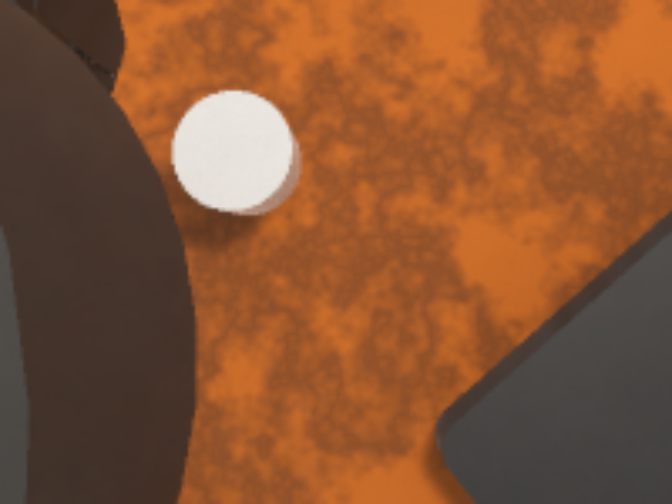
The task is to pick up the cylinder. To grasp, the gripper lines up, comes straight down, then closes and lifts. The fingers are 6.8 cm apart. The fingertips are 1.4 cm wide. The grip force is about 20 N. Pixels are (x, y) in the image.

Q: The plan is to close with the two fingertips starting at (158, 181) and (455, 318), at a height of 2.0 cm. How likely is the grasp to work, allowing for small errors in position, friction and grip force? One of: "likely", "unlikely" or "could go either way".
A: unlikely
